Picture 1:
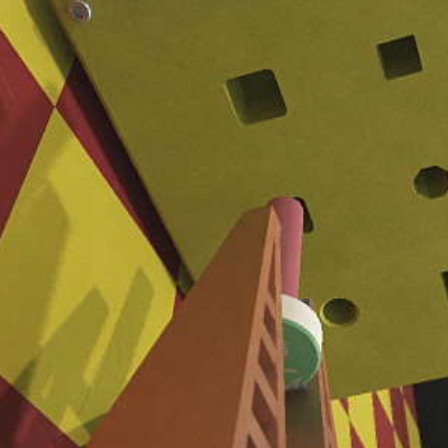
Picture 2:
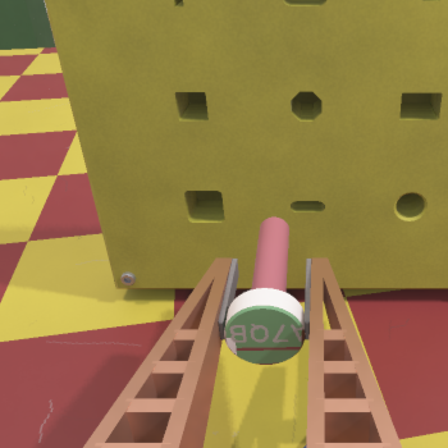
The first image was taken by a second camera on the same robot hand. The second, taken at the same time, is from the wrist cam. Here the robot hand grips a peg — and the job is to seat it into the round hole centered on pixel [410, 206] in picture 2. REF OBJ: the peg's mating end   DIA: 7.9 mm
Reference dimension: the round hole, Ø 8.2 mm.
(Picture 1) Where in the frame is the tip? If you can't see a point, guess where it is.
x=284, y=210
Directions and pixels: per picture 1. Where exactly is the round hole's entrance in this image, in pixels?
x=339, y=313
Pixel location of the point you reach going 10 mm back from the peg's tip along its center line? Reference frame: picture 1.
x=281, y=238
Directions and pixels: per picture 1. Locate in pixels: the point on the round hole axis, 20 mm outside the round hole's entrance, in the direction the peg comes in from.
x=338, y=372
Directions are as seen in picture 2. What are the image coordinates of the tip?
x=274, y=227
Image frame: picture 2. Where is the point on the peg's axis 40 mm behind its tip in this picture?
x=265, y=330
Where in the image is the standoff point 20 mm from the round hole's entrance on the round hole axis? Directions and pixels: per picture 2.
x=421, y=246
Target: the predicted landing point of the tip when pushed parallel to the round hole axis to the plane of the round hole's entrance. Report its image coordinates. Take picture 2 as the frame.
x=277, y=207
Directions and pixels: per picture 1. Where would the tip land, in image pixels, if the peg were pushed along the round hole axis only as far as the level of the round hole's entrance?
x=287, y=183
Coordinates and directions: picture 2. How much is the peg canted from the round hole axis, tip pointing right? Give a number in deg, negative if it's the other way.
-1.2
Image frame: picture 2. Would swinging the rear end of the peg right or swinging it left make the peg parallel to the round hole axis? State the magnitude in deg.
Left, 1.2 deg
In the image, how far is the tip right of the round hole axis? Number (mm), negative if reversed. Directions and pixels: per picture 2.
-38.2
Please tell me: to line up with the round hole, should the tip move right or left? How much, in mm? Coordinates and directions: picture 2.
Right, 38.2 mm
